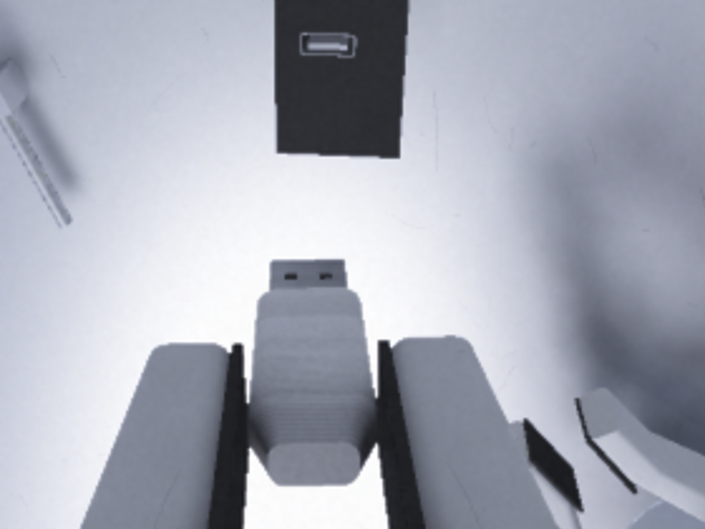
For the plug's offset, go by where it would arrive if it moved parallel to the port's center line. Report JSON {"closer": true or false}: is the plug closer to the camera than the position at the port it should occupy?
{"closer": false}
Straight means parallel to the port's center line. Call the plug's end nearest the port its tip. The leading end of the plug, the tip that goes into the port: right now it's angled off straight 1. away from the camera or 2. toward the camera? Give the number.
1
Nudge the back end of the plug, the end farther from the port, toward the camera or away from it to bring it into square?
Away from it
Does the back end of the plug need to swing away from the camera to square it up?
Yes
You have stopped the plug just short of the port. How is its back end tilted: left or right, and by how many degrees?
Right, 4°
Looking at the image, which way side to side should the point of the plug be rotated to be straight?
Right
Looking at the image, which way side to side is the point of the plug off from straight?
Left
